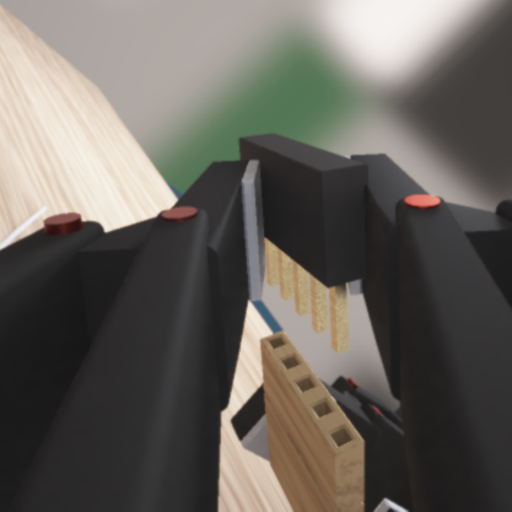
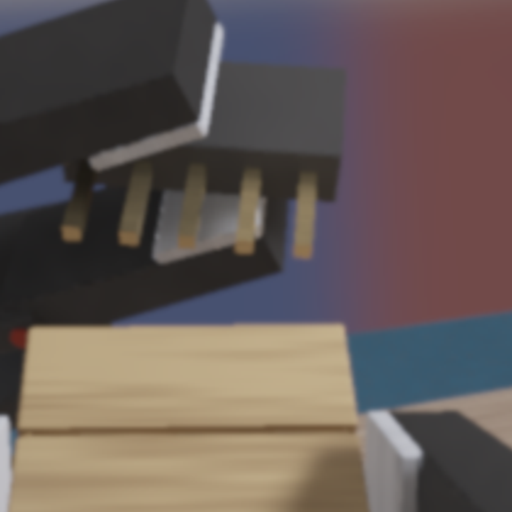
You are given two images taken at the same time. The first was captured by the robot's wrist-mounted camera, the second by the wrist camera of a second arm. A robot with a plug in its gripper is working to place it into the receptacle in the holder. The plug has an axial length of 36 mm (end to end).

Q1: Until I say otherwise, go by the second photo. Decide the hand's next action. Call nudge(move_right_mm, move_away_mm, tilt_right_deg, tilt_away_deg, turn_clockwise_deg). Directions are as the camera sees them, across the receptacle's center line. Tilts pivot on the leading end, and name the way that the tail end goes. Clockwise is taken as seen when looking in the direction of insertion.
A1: nudge(-0.2, 0.3, -7, 3, 0)
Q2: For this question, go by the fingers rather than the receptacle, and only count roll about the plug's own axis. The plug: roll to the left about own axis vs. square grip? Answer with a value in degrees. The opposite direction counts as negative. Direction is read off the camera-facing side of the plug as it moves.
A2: -25
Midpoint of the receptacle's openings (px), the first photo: [305, 383]
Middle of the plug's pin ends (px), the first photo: [302, 312]
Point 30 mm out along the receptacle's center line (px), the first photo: [299, 268]
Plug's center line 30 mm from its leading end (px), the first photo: [295, 177]
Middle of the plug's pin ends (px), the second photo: [186, 242]
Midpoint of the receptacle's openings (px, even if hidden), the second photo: [186, 343]
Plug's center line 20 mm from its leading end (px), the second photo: [202, 149]
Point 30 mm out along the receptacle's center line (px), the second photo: [184, 193]
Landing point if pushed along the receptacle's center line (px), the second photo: [187, 342]
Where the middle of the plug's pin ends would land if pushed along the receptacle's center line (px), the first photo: [306, 382]
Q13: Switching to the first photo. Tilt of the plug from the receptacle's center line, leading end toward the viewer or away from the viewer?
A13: Toward
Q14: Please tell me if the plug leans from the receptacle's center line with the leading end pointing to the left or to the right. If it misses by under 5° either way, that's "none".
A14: none
